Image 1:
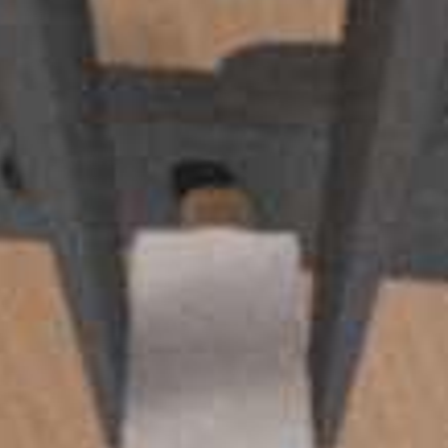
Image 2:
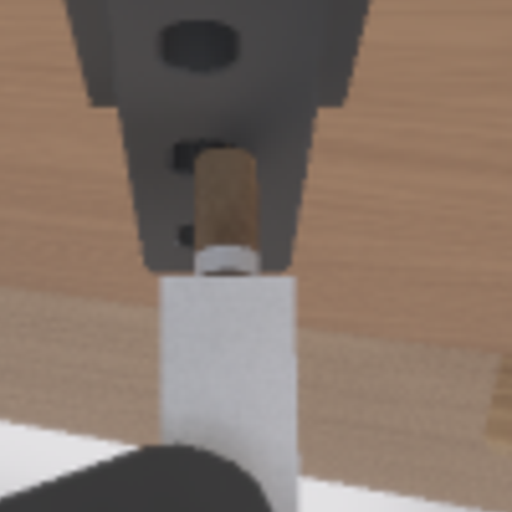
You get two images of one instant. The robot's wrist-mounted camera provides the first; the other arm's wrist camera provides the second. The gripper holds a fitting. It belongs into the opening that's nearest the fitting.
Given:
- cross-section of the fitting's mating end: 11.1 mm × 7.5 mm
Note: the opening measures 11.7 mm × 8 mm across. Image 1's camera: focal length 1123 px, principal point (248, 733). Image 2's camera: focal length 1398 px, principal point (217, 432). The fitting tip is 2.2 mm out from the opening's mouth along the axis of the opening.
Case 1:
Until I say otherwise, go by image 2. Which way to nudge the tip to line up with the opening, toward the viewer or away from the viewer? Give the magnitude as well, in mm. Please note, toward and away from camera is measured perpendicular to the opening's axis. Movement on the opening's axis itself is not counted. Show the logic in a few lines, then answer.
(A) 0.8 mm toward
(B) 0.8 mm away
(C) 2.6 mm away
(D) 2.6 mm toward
Image 2: tip at (225, 168), opening at (202, 159)
Image 1: tip at (216, 208), opening at (203, 185)
Let g be the gap along the axis, d the offset away from image 2's camera, and s the offset to the right in image 2
s ≈ 2.8 mm
In image 2 it looks 1.0 mm out along the axis: 0.93 g + 0.37 d = 1.0
In image 1 it looks 3.1 mm across the axis (right is positive): -0.98 d + 0.21 s = 3.1
Solving: g = 2.1 mm, d = -2.6 mm
Answer: C
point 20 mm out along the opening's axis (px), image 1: (189, 250)
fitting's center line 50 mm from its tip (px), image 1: (217, 395)
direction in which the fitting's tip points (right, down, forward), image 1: [-0.02, -0.82, 0.57]
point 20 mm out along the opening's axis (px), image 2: (201, 318)
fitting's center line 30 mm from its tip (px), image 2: (227, 407)
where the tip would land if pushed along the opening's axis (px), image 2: (225, 151)
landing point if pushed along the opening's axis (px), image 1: (218, 201)

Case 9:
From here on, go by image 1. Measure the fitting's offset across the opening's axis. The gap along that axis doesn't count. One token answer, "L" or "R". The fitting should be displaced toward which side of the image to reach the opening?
L
